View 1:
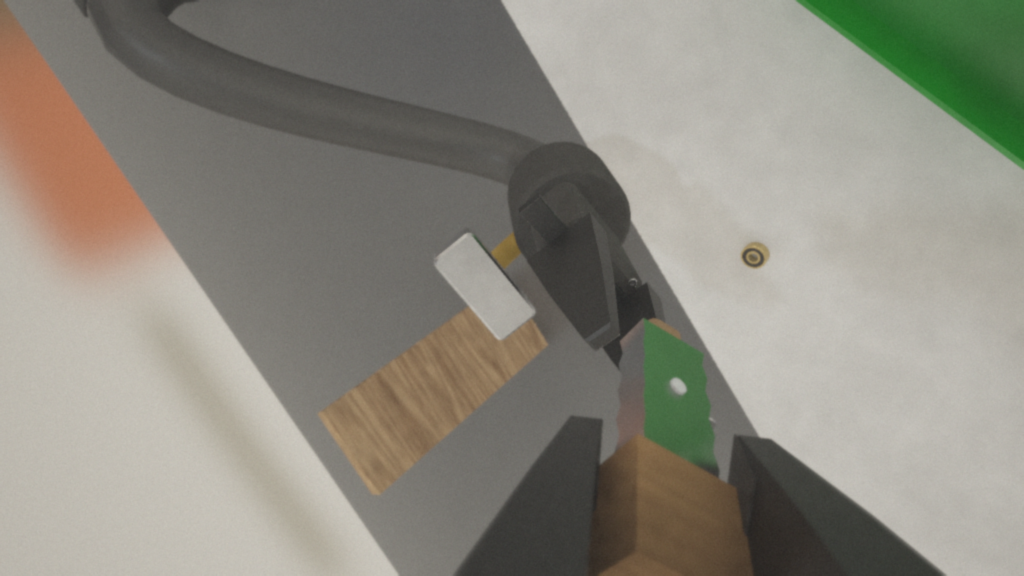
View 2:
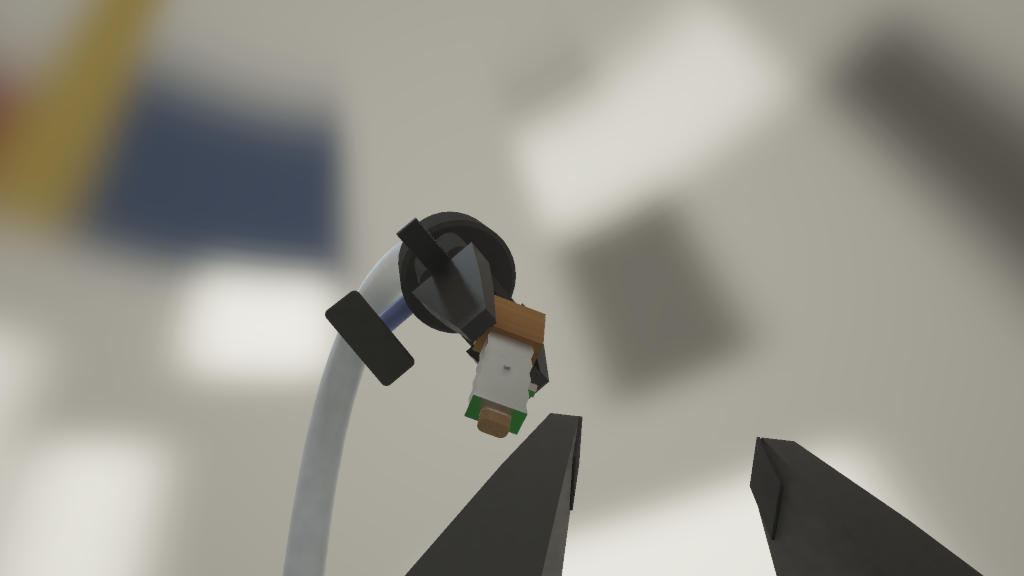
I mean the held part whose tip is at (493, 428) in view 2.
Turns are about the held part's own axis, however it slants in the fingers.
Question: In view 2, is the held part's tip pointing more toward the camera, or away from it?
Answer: Toward
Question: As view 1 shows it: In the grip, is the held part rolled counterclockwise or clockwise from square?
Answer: Clockwise
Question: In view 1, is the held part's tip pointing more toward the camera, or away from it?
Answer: Away
